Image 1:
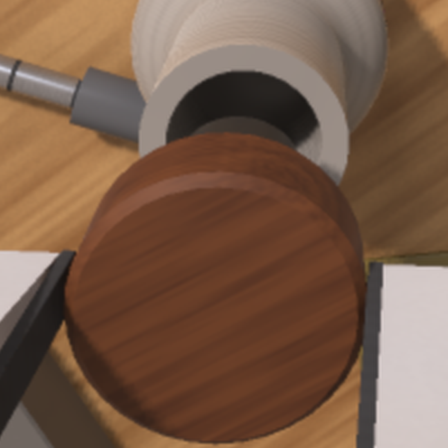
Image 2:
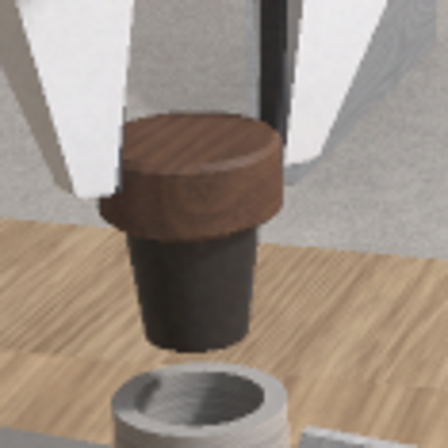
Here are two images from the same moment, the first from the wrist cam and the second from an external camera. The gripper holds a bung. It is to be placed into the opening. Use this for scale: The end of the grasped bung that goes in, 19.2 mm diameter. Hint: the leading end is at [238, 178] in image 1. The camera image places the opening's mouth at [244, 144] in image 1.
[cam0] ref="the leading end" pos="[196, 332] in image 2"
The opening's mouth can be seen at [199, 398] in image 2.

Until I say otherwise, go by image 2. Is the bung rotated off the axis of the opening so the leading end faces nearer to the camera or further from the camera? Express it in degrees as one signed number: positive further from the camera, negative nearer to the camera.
0

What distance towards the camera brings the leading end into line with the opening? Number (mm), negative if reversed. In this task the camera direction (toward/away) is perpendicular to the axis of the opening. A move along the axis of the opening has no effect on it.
0.0
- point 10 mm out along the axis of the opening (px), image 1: [238, 176]
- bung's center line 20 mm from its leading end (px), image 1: [225, 261]
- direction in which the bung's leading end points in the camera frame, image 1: [-0.07, -0.24, 0.97]
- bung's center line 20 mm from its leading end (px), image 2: [191, 205]
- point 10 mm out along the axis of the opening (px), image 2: [196, 336]
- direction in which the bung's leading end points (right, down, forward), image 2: [0.04, 0.96, 0.27]
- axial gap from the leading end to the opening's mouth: 10.6 mm
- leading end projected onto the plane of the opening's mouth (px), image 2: [199, 398]
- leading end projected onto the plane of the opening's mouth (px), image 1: [244, 144]

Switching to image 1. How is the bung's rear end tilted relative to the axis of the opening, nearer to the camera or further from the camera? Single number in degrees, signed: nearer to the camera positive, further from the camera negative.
0
